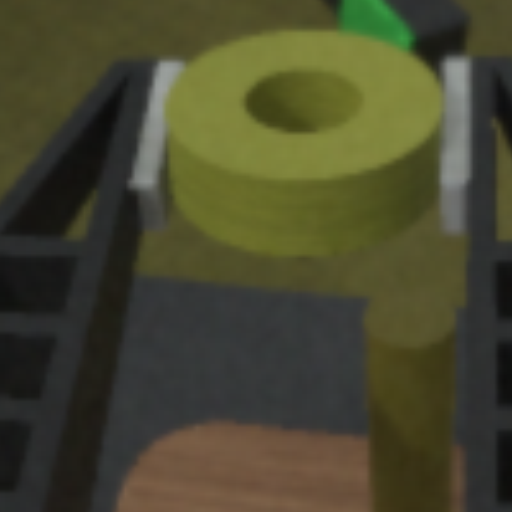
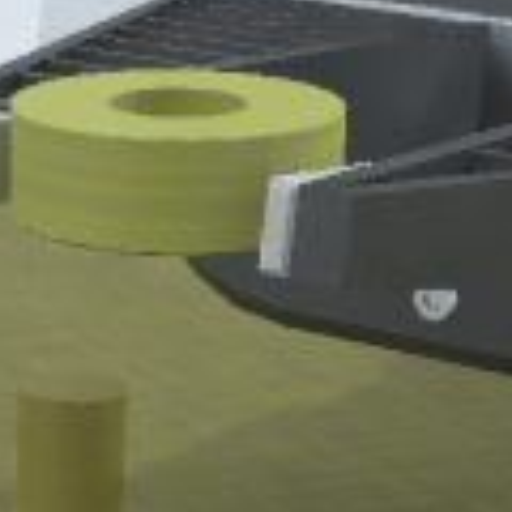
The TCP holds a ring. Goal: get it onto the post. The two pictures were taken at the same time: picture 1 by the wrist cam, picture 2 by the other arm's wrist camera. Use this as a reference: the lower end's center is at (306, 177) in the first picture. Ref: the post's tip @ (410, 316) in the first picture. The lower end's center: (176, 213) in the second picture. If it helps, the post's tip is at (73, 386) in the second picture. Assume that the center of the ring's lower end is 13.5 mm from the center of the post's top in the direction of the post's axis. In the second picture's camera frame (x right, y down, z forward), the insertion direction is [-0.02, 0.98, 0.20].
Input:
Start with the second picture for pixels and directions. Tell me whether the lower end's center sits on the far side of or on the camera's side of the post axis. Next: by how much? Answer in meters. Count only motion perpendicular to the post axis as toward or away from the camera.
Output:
Camera's side, 0.005 m
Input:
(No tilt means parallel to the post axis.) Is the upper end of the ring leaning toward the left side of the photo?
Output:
Yes
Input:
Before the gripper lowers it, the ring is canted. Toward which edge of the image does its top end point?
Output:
Left
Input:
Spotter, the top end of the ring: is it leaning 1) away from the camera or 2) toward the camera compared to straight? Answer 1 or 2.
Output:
2
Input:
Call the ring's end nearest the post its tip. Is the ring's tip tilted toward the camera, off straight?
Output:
No.
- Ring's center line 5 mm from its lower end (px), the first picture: (304, 125)
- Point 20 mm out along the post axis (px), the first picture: (408, 125)
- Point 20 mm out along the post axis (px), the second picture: (83, 98)
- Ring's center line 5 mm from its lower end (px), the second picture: (177, 137)
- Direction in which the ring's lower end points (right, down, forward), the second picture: [0.02, 0.97, 0.24]
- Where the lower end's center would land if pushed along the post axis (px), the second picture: (166, 412)
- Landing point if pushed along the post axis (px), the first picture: (312, 302)
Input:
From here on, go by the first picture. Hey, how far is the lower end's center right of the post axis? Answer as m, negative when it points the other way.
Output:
-0.008
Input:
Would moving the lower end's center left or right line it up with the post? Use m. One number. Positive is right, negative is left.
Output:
0.008
